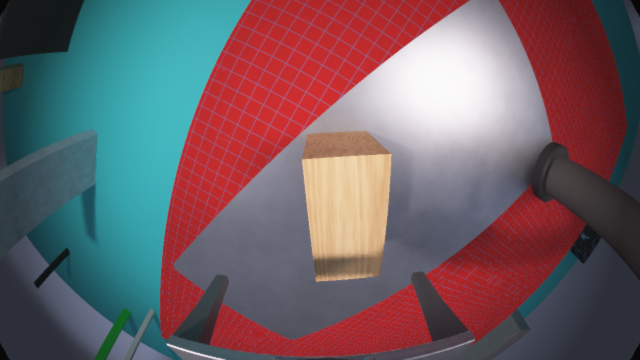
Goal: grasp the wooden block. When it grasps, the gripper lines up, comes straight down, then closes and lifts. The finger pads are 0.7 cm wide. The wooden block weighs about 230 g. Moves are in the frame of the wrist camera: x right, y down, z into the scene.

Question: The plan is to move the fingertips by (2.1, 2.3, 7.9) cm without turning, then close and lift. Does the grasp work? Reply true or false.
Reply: false

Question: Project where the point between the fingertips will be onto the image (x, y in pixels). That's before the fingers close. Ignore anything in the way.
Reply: (342, 267)
